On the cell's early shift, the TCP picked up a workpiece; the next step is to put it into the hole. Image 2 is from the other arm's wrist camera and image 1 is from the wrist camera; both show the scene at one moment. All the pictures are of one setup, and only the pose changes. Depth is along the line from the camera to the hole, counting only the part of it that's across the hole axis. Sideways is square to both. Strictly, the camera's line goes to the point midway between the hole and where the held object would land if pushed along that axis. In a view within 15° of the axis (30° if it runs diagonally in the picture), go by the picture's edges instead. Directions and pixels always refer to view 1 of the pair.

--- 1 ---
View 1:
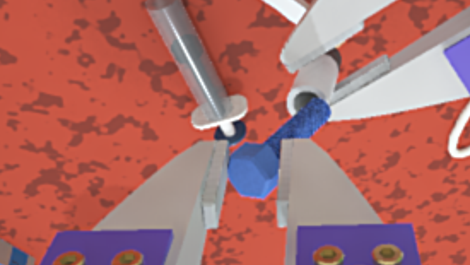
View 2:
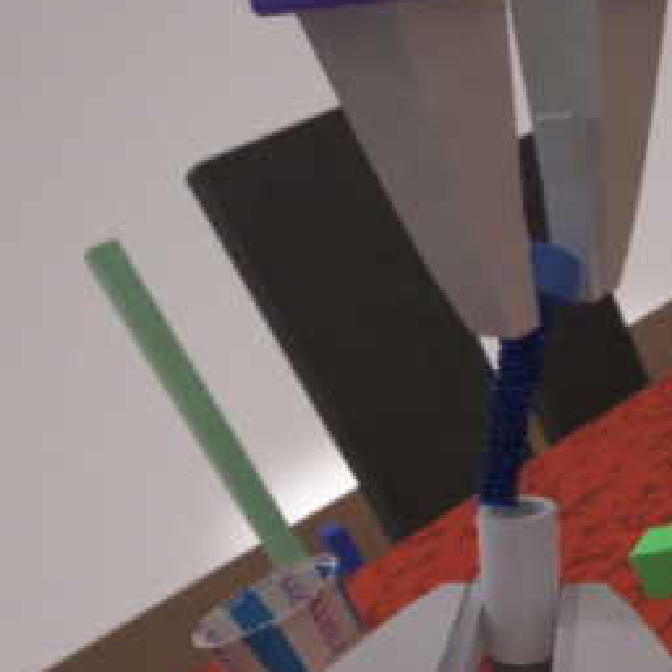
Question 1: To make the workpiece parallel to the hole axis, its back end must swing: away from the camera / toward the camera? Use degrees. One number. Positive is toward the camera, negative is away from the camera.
6
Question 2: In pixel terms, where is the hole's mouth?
x=307, y=104
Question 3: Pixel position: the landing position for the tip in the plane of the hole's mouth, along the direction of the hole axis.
x=321, y=107

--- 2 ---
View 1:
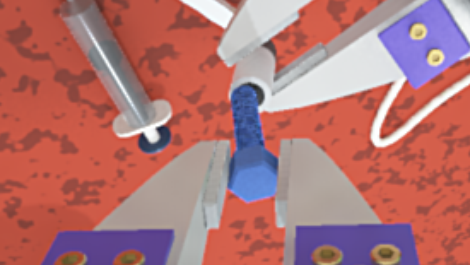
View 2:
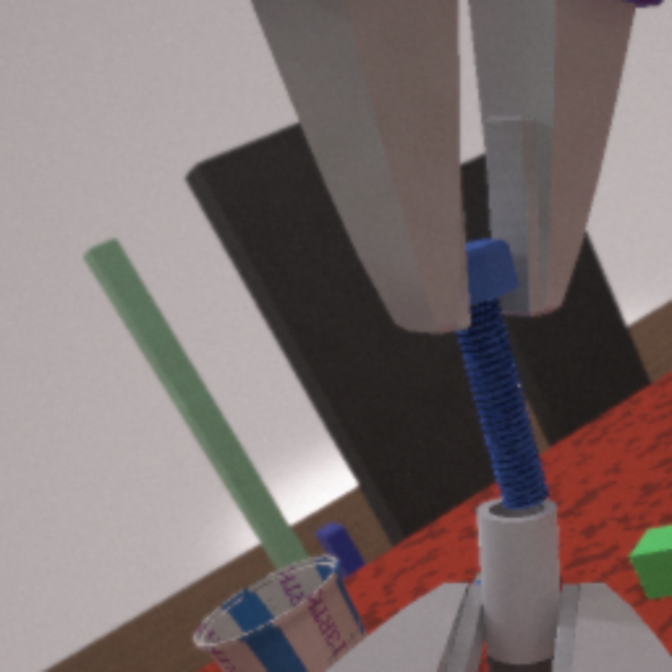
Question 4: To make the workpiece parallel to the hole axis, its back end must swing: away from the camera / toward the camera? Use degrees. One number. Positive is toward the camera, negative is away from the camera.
5
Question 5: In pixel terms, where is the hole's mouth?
x=250, y=95
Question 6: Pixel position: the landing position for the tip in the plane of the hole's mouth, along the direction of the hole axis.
x=243, y=94

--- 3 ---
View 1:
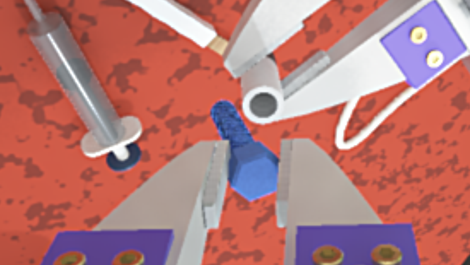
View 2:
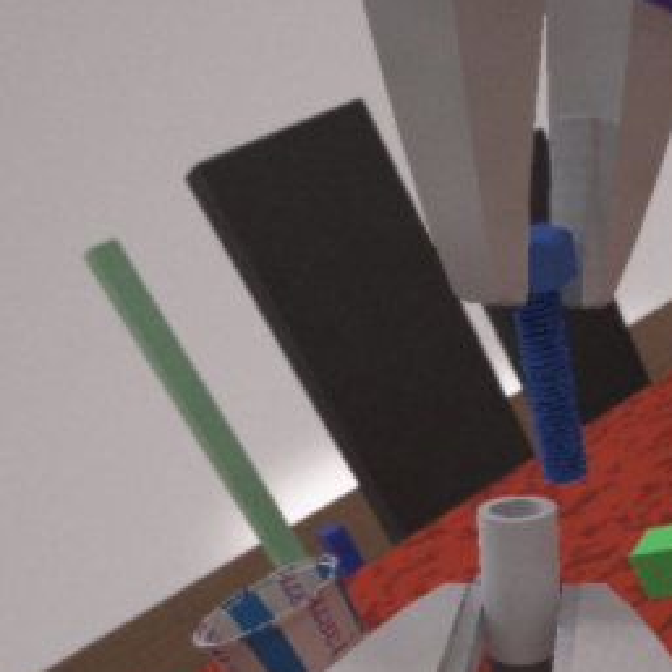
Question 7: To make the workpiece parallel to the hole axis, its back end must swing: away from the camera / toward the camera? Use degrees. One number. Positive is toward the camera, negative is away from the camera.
-1
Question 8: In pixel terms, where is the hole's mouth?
x=263, y=105
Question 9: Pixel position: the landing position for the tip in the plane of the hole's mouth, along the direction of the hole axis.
x=222, y=107

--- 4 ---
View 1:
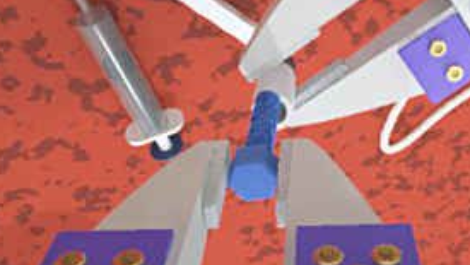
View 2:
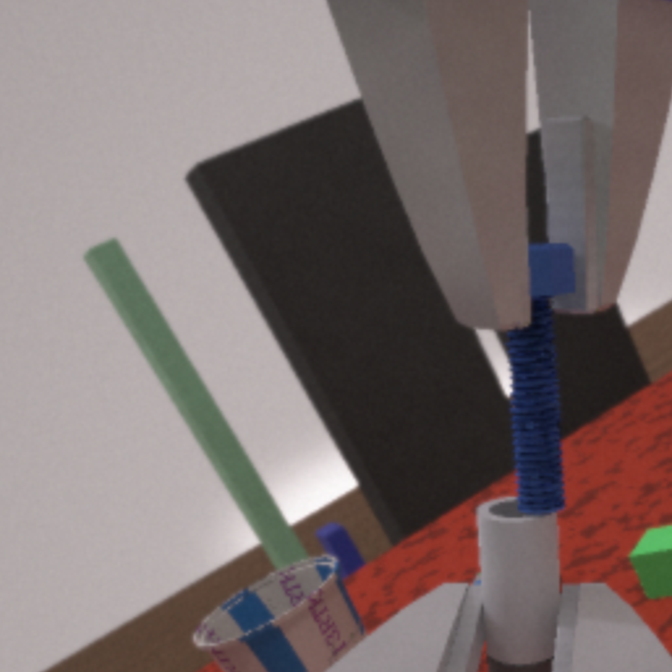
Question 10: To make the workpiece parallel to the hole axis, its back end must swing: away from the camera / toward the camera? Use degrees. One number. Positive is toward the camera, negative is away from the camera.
4
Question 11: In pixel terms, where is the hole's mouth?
x=272, y=112
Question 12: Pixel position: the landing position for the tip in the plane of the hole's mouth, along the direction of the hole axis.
x=268, y=100

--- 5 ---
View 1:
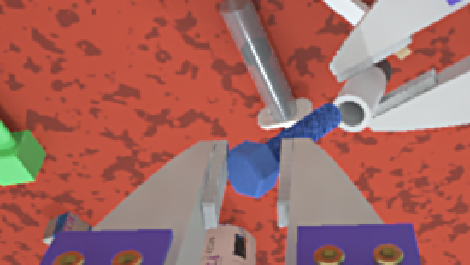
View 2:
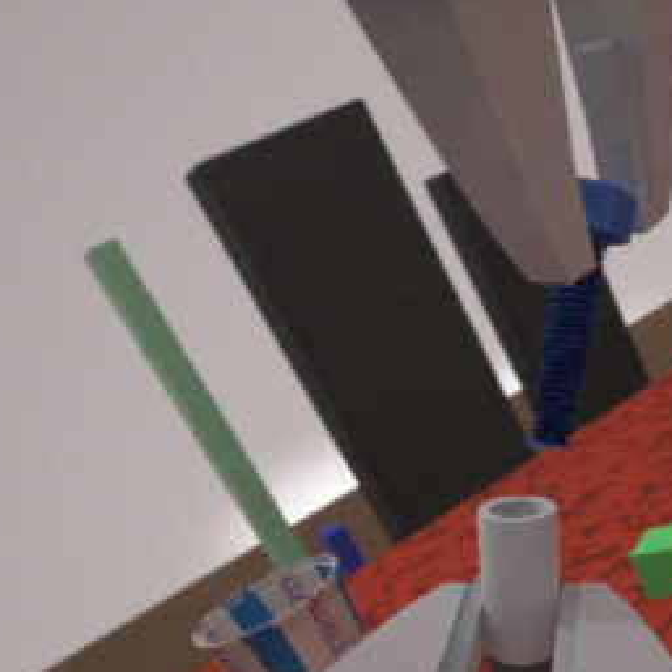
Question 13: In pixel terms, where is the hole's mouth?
x=350, y=113
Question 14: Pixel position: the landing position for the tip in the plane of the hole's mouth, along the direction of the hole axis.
x=340, y=99

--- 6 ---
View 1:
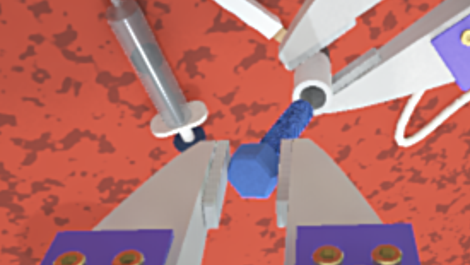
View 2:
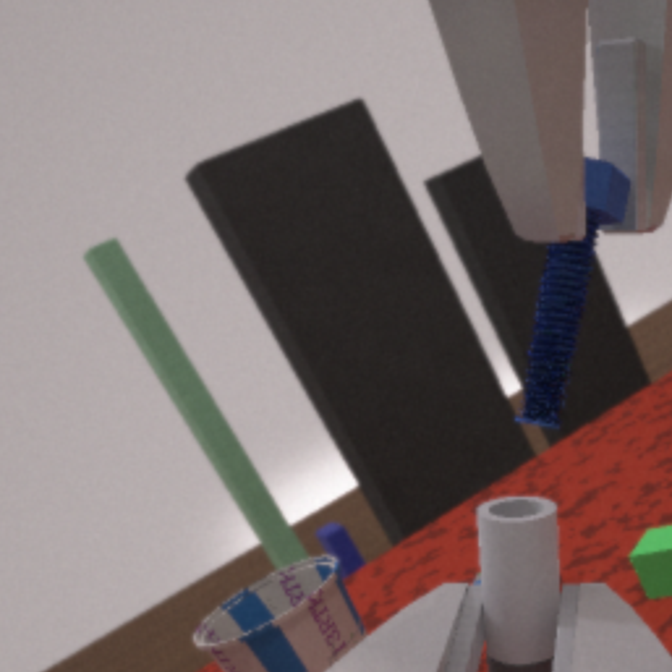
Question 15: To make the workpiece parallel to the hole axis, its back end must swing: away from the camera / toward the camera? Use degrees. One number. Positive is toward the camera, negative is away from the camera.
-1
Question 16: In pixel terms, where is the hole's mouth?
x=312, y=98
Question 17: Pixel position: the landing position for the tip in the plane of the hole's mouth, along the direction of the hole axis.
x=302, y=91
